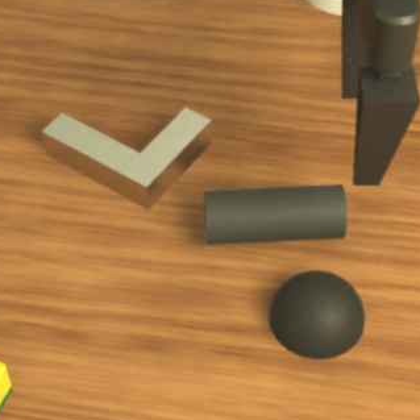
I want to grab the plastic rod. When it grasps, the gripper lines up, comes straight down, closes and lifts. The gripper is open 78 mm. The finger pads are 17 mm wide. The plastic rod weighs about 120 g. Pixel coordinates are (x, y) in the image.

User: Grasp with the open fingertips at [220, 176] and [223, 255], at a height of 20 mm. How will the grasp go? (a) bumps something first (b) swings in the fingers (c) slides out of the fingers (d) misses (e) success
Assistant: e
